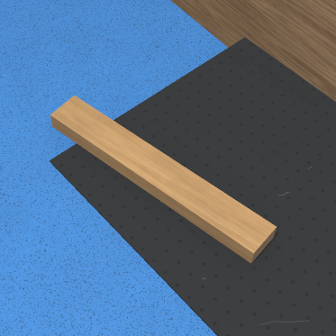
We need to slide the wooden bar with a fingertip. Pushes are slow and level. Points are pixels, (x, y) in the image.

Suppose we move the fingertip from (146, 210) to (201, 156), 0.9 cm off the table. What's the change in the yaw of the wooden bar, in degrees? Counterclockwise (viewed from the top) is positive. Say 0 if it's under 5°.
31
